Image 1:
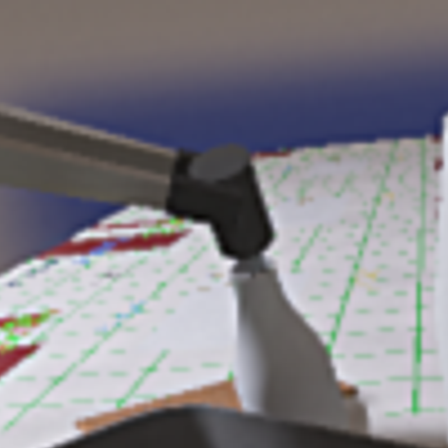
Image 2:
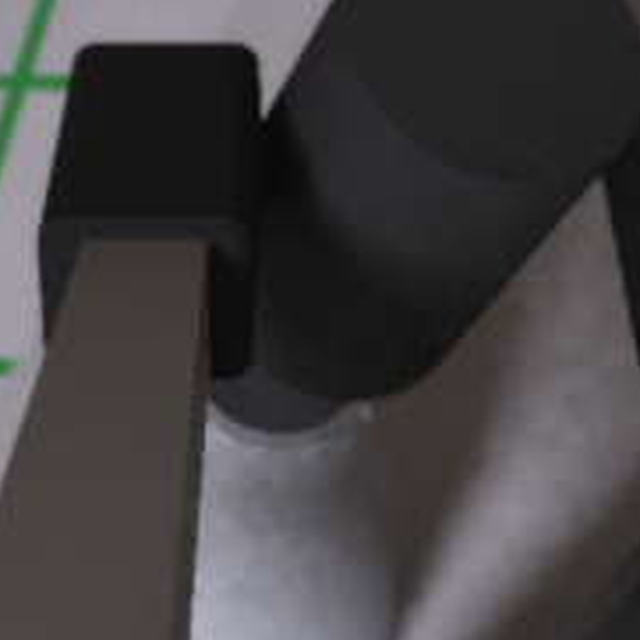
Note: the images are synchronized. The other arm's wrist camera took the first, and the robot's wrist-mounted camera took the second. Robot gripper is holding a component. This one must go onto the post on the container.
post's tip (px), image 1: [250, 265]
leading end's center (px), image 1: [247, 242]
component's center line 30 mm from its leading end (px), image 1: [219, 162]
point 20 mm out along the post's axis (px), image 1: [233, 209]
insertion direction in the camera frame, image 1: [0.23, 0.87, 0.44]
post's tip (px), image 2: [277, 350]
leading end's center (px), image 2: [333, 273]
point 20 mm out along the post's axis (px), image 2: [318, 210]
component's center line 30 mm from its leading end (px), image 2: [496, 41]
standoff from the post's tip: 9 mm
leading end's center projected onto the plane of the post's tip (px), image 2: [313, 335]
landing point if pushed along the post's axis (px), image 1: [255, 268]
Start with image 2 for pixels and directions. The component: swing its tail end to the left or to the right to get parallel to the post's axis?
left
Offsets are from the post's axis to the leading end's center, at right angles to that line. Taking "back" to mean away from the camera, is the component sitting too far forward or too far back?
too far back
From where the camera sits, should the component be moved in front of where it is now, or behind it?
in front
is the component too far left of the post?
no
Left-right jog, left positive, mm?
2 mm
